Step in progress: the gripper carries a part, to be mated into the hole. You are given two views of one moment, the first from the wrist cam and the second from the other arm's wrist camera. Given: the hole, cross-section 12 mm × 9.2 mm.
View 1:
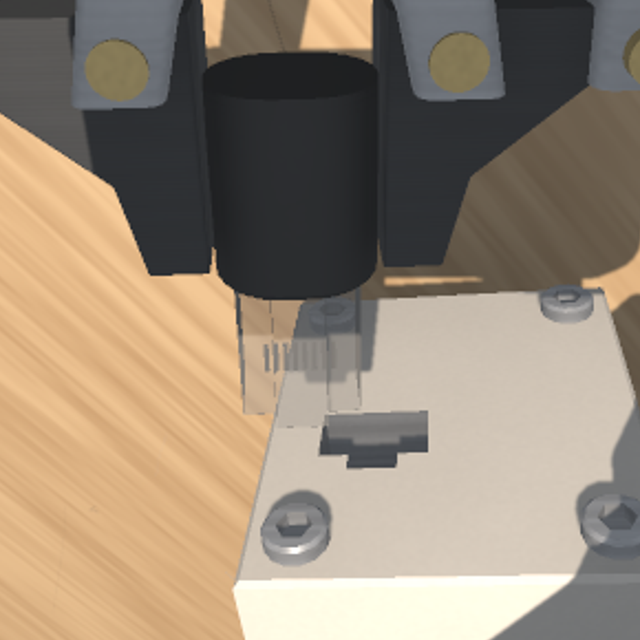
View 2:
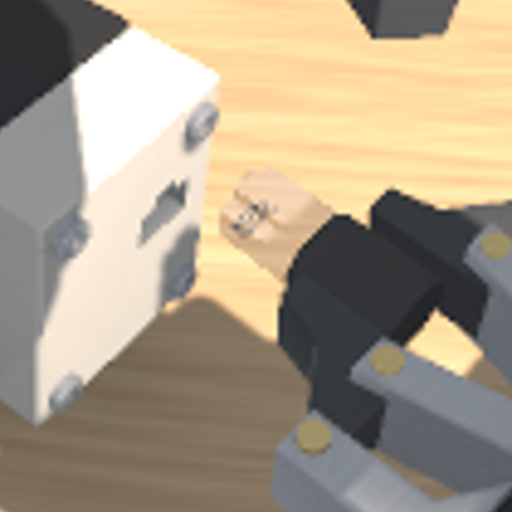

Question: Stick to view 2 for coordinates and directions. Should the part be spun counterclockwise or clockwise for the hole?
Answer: Clockwise

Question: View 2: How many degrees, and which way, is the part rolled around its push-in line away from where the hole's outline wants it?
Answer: 8° counterclockwise.

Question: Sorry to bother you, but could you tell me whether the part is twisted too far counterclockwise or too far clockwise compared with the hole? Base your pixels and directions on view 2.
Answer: Counterclockwise

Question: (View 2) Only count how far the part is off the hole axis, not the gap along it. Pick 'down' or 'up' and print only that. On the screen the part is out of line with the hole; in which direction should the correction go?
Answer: down

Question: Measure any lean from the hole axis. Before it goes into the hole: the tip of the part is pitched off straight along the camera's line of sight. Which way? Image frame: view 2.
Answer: Away from the lens

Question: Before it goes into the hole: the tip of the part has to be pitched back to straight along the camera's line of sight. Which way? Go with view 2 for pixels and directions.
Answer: Toward the lens

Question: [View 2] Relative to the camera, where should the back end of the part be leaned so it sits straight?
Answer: Away from the camera

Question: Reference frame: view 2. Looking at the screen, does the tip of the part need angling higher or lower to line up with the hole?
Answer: Lower

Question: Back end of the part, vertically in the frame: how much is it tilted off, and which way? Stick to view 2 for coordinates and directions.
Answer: 5°, down

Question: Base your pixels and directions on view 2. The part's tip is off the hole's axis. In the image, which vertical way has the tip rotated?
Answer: Up
